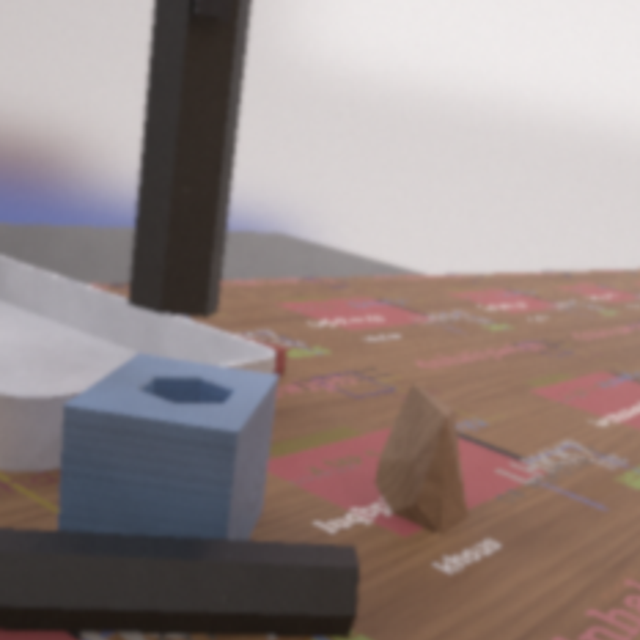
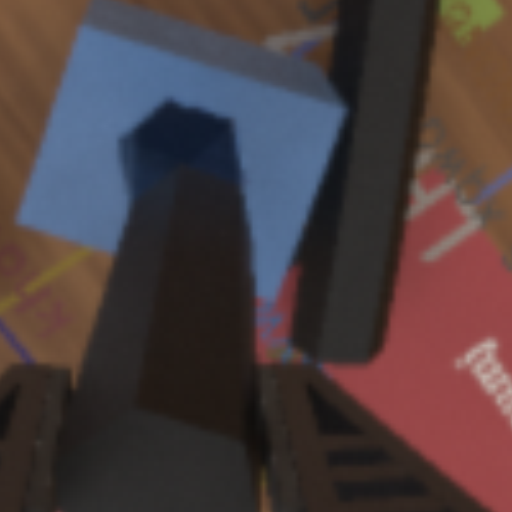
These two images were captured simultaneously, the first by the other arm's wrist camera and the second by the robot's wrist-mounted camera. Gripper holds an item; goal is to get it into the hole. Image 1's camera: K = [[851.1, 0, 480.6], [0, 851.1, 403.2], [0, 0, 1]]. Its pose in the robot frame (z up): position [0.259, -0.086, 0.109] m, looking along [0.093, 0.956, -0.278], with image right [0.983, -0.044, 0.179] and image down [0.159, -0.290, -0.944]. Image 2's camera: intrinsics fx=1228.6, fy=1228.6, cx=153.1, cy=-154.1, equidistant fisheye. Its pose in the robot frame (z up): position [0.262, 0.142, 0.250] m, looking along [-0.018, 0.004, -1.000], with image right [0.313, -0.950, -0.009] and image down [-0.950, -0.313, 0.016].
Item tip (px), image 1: (174, 308)
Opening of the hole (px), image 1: (188, 389)
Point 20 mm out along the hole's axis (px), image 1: (195, 311)
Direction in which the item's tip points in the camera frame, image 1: [-0.18, 0.96, 0.22]
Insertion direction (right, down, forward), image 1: [-0.18, 0.94, 0.28]
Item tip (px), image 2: (192, 225)
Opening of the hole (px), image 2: (181, 162)
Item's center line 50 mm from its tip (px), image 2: (176, 346)
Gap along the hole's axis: 20.4 mm
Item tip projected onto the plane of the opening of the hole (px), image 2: (189, 188)
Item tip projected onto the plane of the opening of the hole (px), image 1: (167, 389)

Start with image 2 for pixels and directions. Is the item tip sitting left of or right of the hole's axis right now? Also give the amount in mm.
Right, 1.2 mm

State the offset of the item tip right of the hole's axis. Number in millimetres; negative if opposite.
+1.2

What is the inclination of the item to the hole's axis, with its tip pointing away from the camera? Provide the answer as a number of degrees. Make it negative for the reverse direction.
+1

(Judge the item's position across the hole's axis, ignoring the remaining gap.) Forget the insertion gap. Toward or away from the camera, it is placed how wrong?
Too far away from the camera

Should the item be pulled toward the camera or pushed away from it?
pulled

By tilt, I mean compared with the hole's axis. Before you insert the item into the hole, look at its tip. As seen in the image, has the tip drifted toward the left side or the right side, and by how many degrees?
The right side, 3 degrees

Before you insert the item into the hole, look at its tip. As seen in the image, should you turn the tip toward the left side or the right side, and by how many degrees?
The left side, 3 degrees

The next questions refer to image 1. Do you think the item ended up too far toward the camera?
Yes

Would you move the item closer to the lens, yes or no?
No
